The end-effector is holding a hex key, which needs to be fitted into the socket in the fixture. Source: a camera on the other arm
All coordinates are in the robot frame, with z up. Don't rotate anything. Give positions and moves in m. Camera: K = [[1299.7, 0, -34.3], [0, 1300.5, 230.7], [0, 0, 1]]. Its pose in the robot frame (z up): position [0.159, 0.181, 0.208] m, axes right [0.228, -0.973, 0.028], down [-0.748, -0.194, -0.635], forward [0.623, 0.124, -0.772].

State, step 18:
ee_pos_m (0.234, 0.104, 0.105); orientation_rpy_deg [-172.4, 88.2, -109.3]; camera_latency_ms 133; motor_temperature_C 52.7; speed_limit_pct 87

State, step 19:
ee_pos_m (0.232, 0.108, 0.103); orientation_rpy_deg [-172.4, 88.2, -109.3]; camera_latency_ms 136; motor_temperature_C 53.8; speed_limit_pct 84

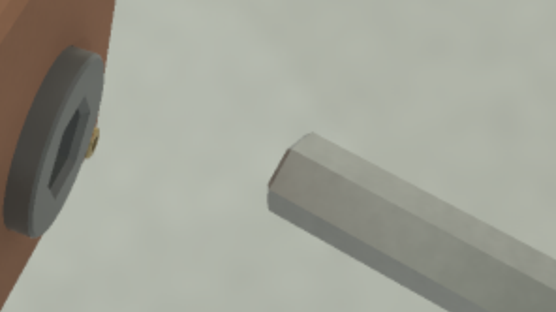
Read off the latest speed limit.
84%
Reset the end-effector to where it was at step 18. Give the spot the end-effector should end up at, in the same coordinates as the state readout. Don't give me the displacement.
(0.234, 0.104, 0.105)
